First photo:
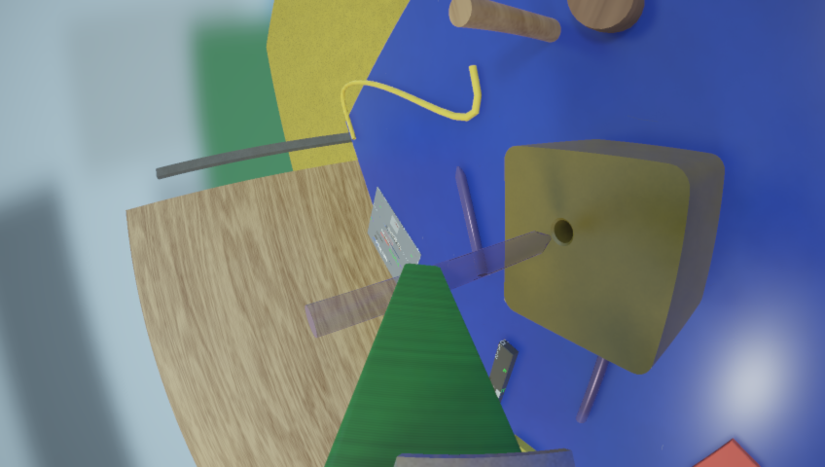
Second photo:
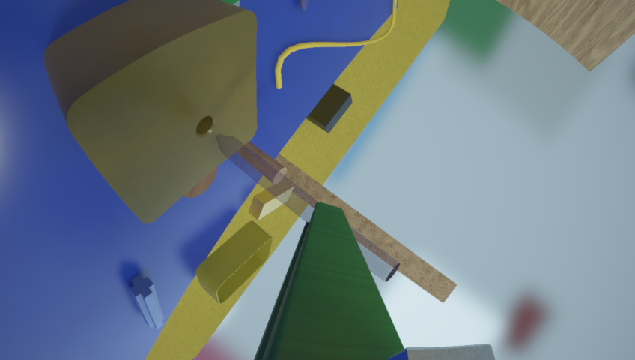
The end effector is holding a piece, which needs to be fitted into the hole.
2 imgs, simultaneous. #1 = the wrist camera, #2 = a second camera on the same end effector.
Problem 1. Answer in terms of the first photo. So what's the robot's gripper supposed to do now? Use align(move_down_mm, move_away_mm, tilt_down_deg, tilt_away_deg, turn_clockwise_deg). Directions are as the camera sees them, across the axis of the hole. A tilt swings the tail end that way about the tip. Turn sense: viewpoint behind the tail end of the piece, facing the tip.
align(-0.2, 0.2, 0, 0, 0)
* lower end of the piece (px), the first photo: (549, 237)
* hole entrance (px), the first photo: (561, 232)
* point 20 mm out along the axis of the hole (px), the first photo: (531, 243)
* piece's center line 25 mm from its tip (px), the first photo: (506, 254)
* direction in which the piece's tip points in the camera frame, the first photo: [0.84, -0.23, 0.49]
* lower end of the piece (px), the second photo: (217, 136)
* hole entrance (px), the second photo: (206, 126)
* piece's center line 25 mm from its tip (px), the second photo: (254, 166)
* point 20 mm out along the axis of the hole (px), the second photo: (232, 148)
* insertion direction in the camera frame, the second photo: [-0.79, -0.58, 0.22]
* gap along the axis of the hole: 9.3 mm
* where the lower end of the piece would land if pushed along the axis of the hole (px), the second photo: (205, 126)
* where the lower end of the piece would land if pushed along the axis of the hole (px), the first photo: (562, 232)
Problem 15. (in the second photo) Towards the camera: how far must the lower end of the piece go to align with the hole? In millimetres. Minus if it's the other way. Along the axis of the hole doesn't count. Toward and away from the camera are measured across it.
-0.2
